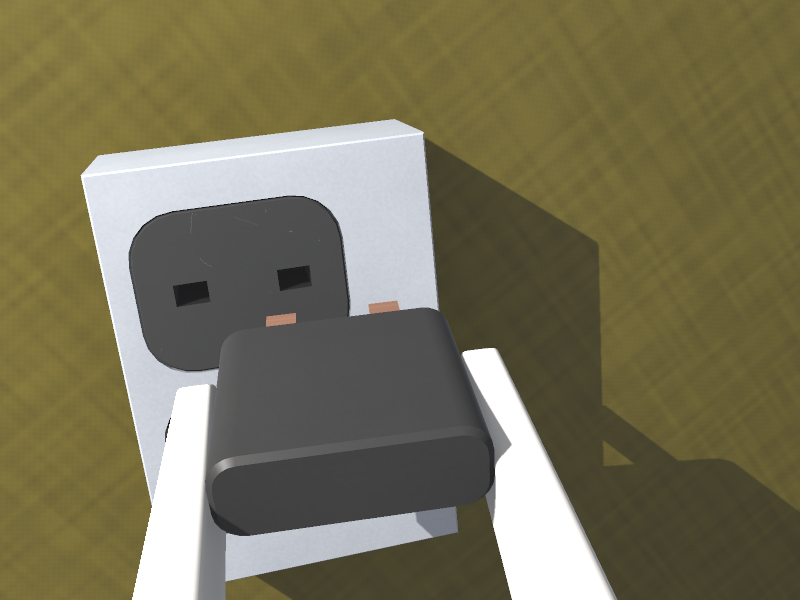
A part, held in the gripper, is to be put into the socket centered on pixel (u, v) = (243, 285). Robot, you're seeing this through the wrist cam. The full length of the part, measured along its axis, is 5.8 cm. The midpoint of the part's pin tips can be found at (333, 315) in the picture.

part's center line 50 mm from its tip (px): (350, 455)
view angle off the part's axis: 27.8°
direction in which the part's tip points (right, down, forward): [-0.13, -0.45, 0.89]
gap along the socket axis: 4 mm
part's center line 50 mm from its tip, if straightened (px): (376, 410)
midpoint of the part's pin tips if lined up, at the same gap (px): (244, 291)
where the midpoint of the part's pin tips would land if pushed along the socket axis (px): (330, 309)

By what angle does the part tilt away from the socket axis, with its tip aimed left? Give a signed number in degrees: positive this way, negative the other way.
-7.2

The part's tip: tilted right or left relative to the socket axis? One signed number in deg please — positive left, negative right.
-7.2

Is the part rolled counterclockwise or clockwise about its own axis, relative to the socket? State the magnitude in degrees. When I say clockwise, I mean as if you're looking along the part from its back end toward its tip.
counterclockwise, 0.2°

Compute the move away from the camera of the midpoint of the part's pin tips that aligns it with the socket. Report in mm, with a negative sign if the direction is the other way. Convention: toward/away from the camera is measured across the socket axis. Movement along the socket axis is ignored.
-11

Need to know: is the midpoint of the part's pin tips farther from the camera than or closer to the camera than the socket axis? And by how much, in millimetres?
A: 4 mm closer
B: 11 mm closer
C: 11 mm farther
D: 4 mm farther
C

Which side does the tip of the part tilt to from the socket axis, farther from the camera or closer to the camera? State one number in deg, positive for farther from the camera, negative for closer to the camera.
-7.9

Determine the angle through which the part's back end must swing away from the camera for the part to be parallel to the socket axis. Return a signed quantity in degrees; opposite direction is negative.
-7.9

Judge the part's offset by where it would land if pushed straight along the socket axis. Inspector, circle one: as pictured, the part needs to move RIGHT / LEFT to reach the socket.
Left
